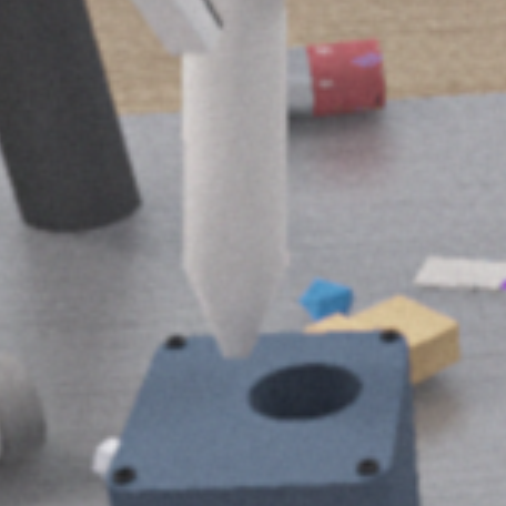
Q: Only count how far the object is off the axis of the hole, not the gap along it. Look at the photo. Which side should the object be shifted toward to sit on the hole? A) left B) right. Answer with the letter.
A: B

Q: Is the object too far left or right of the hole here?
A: left

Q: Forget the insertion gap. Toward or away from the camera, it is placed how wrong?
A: Too far away from the camera

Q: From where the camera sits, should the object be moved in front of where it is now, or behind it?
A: in front

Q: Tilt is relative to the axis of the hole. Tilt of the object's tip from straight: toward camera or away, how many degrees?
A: Toward, 17.7°

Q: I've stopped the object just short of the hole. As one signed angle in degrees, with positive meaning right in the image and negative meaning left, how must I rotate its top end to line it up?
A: -5.4°

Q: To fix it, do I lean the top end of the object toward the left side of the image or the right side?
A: Left side

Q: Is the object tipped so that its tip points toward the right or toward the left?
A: Its tip points toward the left.
